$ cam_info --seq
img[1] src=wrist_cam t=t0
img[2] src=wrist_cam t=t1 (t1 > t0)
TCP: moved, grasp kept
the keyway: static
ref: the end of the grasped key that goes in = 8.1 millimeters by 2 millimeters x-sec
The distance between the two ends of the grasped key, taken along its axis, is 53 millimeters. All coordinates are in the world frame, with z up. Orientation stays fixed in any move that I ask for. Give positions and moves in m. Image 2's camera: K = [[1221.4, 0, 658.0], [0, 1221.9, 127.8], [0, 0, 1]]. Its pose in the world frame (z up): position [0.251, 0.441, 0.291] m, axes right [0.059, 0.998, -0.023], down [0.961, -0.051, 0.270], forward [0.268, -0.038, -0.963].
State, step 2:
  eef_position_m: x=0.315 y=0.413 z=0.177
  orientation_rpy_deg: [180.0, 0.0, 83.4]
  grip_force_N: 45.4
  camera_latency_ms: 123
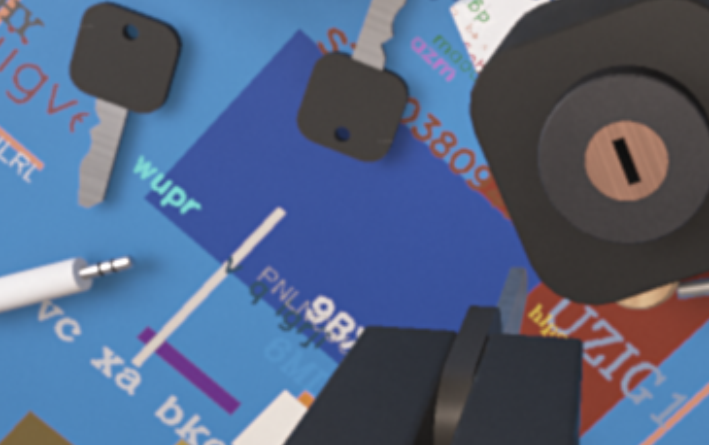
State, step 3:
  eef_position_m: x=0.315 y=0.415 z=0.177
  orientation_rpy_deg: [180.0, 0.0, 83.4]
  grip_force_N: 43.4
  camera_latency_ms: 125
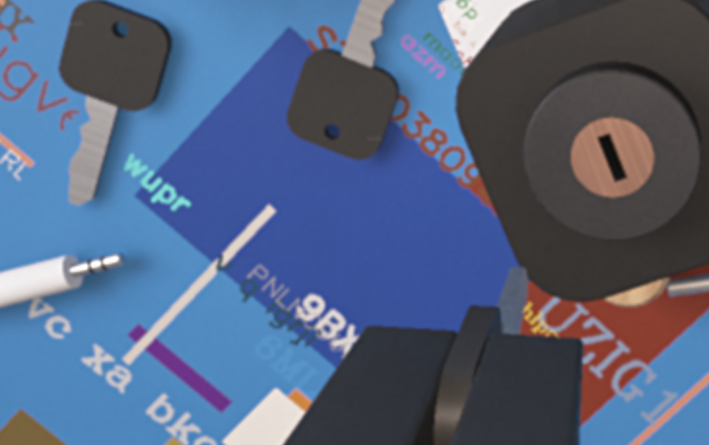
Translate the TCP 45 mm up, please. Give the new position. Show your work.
Now at x=0.315 y=0.415 z=0.177
Move by x=0.000 y=0.000 z=0.045
x: 0.315 + 0.000 = 0.315
y: 0.415 + 0.000 = 0.415
z: 0.177 + 0.045 = 0.222
Answer: x=0.315 y=0.415 z=0.222
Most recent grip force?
43.4 N
